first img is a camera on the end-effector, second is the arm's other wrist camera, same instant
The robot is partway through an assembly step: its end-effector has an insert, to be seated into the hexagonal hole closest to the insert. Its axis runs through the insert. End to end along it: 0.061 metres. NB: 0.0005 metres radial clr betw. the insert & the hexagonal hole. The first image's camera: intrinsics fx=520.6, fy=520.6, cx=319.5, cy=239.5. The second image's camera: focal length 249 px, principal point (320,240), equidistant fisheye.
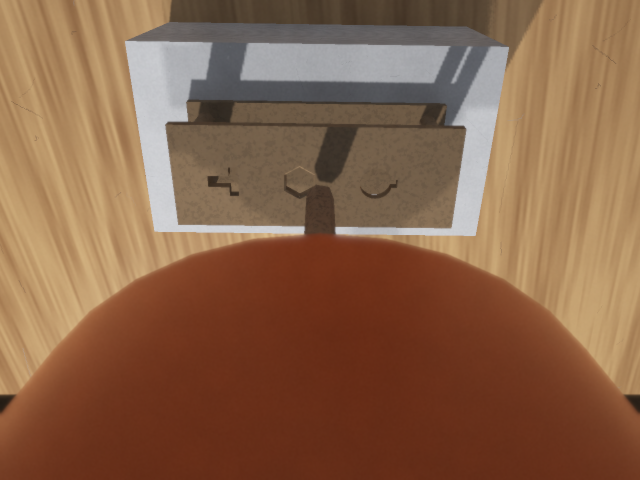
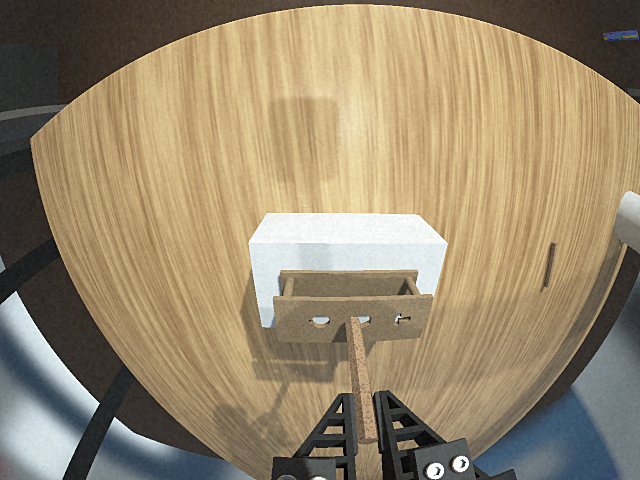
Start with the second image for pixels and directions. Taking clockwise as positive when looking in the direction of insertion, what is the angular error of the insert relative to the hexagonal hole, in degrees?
-20.1°
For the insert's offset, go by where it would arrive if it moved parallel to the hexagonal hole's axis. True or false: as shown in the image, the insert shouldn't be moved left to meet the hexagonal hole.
True
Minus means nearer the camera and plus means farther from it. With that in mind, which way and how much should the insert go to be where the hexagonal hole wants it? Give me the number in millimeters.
+4 mm
